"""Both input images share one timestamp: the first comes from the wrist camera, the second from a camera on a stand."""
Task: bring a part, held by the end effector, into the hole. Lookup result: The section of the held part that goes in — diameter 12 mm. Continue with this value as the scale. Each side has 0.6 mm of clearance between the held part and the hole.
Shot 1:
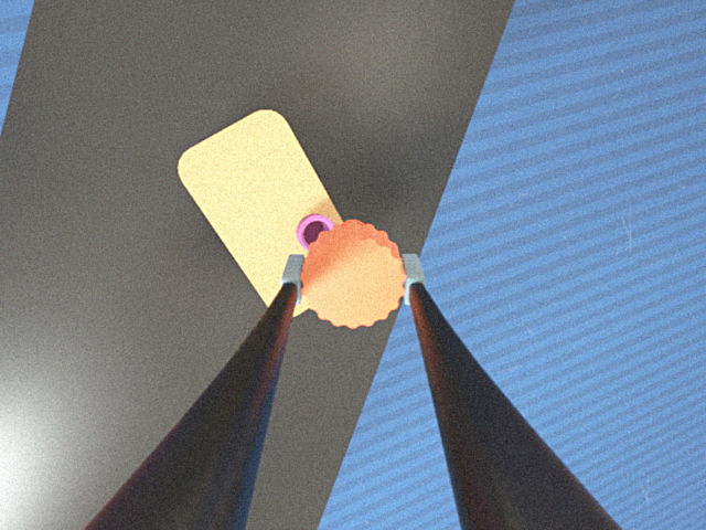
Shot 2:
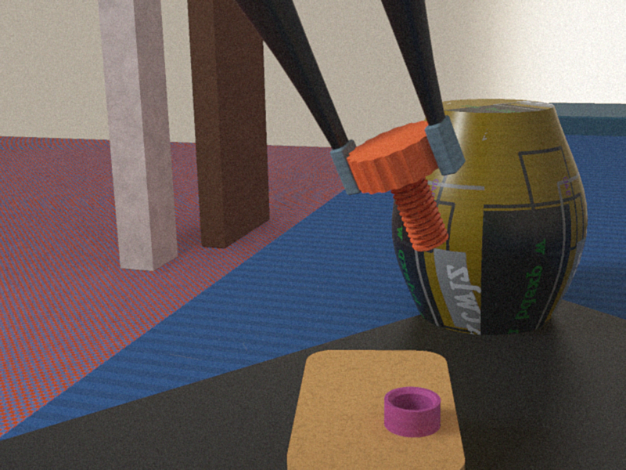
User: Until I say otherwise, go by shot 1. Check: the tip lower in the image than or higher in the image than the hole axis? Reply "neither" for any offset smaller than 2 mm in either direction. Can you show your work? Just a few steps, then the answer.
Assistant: Tip at (352, 234), hole at (317, 234)
Gap along the axis ≈ 51.4 mm
Pushed straight in, it lands at (323, 220)
Its miss has a component of 13.8 px up in the image
Scale that way ≈ 2.11 px/mm
Offset = 13.8 / 2.11 = 6.5 mm
So: higher

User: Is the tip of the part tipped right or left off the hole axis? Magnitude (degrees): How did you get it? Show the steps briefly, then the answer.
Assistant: Tip at (352, 234)
30 mm back along its center line: (352, 275)
If it were straight, that would be at (382, 248)
The difference has a component of 26.7 px left
At about 3.36 px/mm, that's 26.7 / 3.36 = 7.9 mm
Its tail end leans asin(7.9 / 30) = 15° that way, so its tip points right
So: right, 15°

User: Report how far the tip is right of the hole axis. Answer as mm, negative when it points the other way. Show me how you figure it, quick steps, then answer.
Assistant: Tip at (352, 234), hole at (317, 234)
Gap along the axis ≈ 51.4 mm
Pushed straight in, it lands at (323, 220)
Its miss has a component of 5.6 px right
Scale that way ≈ 2.08 px/mm
Offset = 5.6 / 2.08 = 2.7 mm
So: +2.7

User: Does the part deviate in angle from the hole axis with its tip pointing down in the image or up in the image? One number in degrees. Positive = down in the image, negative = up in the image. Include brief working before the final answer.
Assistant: Tip at (352, 234)
30 mm back along its center line: (352, 275)
If it were straight, that would be at (382, 248)
The difference has a component of 26.9 px down in the image
At about 3.46 px/mm, that's 26.9 / 3.46 = 7.8 mm
Its tail end leans asin(7.8 / 30) = 15° that way, so its tip points up in the image
So: -15
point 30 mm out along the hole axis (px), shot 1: (332, 244)
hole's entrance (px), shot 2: (412, 398)
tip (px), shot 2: (431, 242)
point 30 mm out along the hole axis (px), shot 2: (413, 311)
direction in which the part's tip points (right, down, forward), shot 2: [0.38, 0.87, 0.31]
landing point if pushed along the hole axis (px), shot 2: (428, 393)

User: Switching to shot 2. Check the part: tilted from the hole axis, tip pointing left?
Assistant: no

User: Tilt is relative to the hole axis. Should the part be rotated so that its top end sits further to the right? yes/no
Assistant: yes

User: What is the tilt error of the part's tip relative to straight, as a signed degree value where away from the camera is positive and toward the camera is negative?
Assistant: +7°
